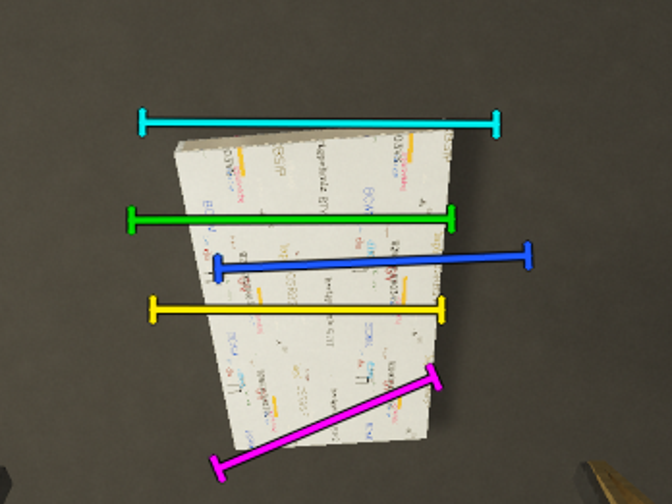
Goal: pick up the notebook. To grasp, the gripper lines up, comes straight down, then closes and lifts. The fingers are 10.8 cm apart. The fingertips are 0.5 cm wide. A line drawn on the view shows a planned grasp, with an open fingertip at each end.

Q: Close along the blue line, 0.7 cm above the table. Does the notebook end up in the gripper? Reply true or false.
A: false
